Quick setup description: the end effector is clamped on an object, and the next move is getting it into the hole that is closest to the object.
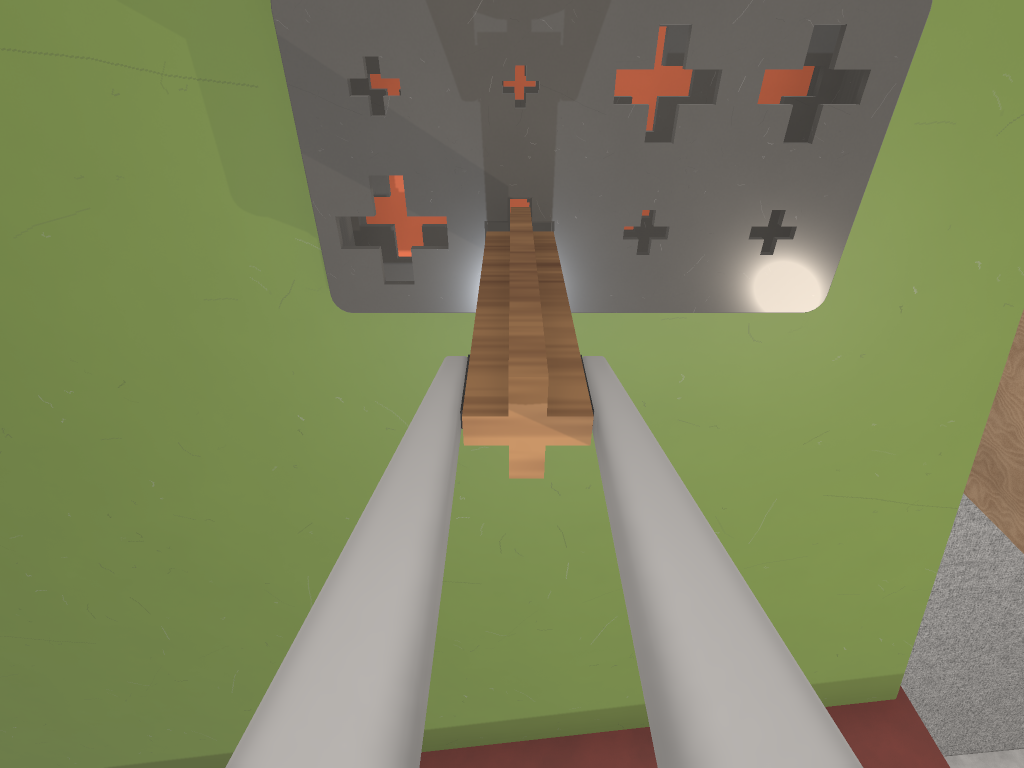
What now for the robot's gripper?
It's lined up and straight, so slide it straight in.

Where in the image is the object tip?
(519, 240)

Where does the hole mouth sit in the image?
(519, 233)

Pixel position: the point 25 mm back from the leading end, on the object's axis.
(520, 263)

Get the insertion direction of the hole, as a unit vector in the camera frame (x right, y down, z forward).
[0.00, -0.55, 0.83]

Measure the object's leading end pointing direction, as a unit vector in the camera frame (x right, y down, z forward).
[0.00, -0.55, 0.83]

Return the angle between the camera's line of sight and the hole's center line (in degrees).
17 degrees

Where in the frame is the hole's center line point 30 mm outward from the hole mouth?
(520, 259)

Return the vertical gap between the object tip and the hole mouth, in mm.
9.7 mm

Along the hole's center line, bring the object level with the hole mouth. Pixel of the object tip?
(519, 233)

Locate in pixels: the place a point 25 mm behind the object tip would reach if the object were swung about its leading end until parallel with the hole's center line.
(520, 263)
